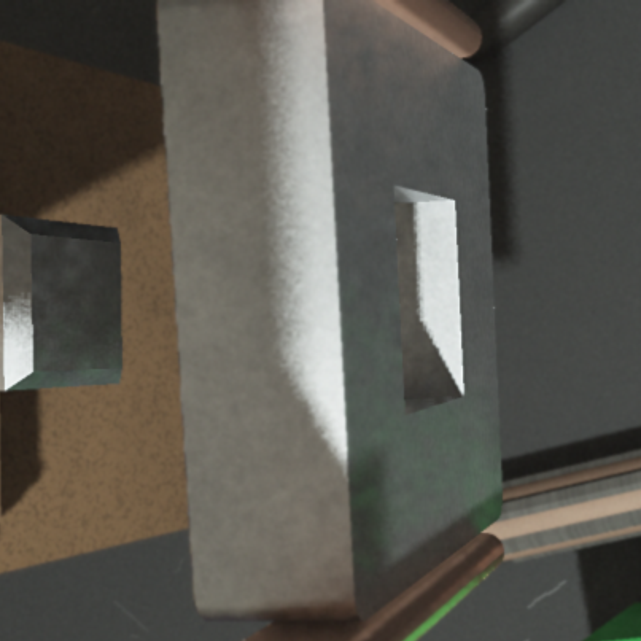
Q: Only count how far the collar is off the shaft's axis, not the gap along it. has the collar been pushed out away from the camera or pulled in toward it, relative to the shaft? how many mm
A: pushed out away from the camera, 4 mm

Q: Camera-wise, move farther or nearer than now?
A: Nearer

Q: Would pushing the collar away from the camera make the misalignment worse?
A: Yes

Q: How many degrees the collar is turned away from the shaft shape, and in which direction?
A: 2.0° counterclockwise

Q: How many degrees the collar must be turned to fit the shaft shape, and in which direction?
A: 2.0° clockwise

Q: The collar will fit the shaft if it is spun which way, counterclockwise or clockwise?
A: clockwise

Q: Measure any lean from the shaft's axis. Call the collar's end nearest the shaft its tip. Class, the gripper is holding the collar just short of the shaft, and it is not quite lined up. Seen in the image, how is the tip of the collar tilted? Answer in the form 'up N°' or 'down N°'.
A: down 2.1°

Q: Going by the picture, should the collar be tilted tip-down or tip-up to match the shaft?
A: tip-up

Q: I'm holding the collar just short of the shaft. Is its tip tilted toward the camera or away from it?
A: Toward the camera.

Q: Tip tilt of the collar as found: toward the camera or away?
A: As found, the tip is tilted 8.7° toward the camera.

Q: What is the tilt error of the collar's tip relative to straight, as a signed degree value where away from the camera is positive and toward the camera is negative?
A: -8.7°
